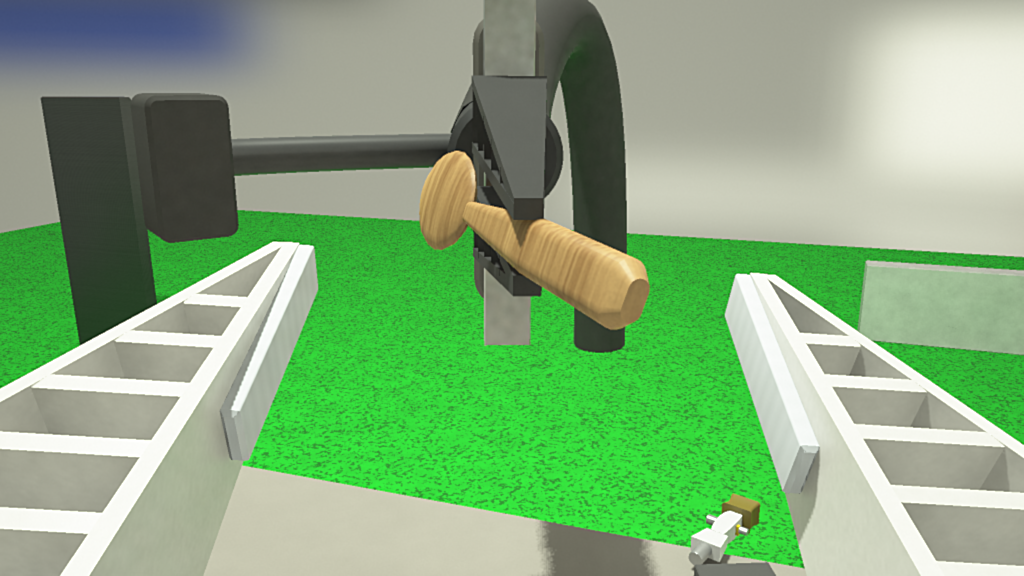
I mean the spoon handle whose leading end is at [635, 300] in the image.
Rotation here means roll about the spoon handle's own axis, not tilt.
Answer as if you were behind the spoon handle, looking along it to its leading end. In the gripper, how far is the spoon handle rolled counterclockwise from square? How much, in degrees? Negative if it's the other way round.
+19.4
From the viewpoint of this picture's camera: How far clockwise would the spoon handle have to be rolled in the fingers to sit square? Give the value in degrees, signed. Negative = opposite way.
-19.4
